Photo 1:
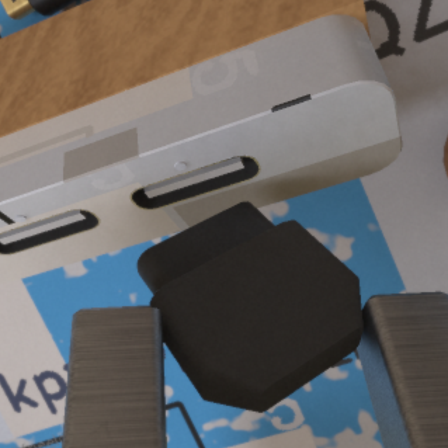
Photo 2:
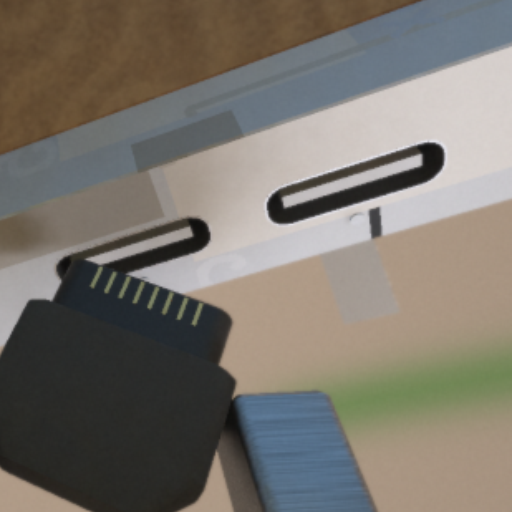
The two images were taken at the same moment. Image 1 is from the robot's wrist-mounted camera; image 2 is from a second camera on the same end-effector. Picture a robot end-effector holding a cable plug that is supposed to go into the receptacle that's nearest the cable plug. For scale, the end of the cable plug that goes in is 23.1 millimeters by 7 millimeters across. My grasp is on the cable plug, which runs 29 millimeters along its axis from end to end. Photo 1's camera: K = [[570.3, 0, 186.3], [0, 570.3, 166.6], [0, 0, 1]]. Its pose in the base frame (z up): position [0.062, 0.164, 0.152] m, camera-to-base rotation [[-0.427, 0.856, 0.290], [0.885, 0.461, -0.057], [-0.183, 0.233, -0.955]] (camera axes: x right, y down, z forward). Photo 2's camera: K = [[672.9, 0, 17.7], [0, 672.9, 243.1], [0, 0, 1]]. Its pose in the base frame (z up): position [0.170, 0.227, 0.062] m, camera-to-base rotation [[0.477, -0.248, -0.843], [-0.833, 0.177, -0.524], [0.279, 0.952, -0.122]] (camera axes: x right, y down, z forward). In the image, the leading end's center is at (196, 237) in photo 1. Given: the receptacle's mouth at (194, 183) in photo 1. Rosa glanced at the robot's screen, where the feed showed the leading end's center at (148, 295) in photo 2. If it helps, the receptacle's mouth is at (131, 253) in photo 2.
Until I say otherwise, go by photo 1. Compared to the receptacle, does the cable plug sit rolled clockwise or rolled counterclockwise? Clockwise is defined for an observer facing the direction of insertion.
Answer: Clockwise

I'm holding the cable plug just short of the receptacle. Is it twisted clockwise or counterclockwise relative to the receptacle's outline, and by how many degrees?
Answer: Clockwise, 24 degrees.

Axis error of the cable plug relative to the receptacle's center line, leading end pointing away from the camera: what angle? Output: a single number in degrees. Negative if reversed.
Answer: 11

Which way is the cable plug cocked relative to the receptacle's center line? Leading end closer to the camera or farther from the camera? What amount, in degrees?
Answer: Farther, 11°

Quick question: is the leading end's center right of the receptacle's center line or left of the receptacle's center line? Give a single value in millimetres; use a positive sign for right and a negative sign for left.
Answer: -0.8

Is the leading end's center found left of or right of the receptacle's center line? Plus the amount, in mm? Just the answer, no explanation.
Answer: Left, 0.8 mm

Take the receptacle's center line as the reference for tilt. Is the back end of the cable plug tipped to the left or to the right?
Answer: right

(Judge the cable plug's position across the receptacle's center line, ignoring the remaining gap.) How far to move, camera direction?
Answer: 1.4 mm toward the camera.

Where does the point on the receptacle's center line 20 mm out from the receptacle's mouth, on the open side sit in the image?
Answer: (208, 288)

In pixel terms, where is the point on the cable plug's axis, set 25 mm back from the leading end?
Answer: (293, 347)

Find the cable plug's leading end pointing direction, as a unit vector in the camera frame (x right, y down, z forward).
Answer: [-0.53, -0.53, 0.66]

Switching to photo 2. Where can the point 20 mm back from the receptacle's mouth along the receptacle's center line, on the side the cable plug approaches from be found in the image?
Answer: (154, 360)

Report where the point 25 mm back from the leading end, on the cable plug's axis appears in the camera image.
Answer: (79, 461)

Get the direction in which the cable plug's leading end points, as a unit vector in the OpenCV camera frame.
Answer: [0.42, -0.75, 0.51]

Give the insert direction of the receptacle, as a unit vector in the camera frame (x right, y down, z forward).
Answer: [-0.02, -0.67, 0.74]

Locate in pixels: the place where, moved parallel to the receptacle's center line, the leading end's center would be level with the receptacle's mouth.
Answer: (137, 246)

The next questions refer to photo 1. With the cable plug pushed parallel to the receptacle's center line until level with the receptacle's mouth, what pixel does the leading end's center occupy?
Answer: (190, 188)

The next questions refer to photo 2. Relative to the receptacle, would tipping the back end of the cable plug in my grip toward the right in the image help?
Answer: Yes

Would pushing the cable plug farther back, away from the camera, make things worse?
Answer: No

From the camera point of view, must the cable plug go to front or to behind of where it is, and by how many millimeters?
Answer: To behind, 1.2 mm
